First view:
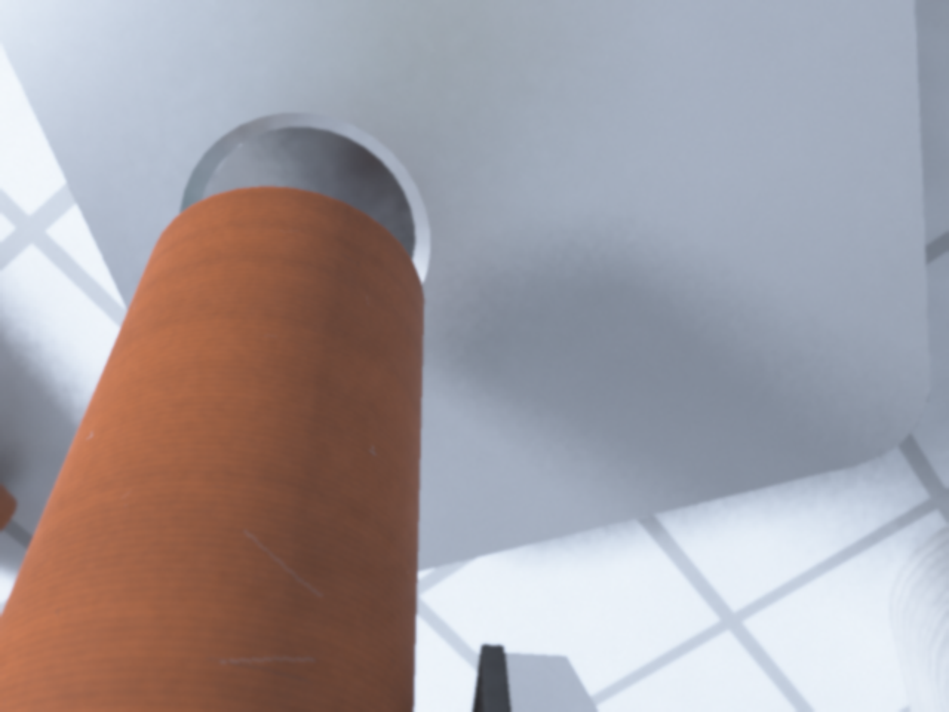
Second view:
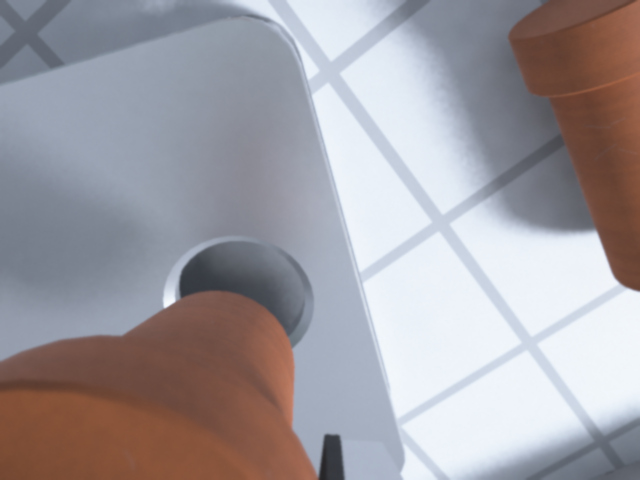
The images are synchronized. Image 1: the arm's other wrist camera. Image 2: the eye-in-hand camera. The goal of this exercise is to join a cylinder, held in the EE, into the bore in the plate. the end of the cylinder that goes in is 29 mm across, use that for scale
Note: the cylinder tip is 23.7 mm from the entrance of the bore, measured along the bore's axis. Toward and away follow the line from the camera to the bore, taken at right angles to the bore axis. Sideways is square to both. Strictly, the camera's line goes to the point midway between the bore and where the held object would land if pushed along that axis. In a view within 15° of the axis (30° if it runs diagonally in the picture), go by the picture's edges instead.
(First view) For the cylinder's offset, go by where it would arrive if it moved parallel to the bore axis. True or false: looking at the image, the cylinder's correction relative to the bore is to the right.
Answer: False

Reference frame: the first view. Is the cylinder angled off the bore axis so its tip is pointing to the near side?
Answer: yes

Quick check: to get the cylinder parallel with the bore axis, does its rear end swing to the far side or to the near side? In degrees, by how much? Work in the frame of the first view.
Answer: 18.5° to the near side

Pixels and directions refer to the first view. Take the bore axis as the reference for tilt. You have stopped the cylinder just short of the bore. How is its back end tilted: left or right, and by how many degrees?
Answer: Right, 10.9°

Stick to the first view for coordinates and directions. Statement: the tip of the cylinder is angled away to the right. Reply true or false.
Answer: false
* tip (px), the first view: [289, 301]
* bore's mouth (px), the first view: [305, 241]
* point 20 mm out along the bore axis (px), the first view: [277, 289]
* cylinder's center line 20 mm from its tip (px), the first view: [259, 448]
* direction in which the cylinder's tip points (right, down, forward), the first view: [-0.03, -0.70, 0.71]
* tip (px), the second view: [215, 369]
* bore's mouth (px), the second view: [239, 304]
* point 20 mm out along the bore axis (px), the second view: [228, 358]
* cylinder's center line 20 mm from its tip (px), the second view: [194, 407]
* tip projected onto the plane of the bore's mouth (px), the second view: [230, 304]
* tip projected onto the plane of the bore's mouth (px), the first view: [320, 242]
